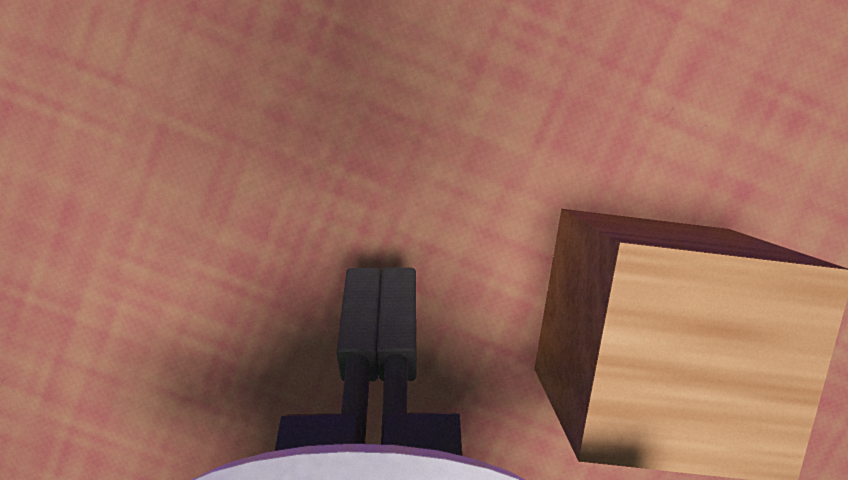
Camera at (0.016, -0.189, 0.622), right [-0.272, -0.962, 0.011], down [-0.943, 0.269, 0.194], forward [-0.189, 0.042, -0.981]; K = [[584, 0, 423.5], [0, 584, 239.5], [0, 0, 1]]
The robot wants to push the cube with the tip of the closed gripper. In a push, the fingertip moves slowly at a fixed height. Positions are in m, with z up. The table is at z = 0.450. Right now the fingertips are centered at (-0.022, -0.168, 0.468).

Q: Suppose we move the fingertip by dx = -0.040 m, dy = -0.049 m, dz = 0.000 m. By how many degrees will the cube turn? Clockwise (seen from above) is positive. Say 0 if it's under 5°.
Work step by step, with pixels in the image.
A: The push goes from (382, 283) to (587, 370).
In the image, it goes mostly right.
The center of mass is at (664, 329). Projected to the push's height, it's at (652, 319).
The push's line passes below the center of mass.
Pushing right, below the center of mass, turns it counterclockwise.
Answer: -31
